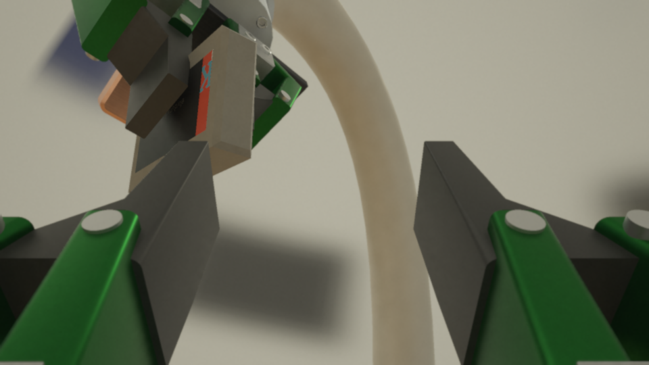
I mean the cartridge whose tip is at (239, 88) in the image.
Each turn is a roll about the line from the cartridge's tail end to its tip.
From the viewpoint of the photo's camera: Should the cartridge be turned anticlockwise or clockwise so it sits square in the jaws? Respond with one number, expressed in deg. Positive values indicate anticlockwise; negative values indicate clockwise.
-15
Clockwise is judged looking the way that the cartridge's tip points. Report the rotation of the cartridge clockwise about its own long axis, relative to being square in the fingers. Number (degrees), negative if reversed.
15
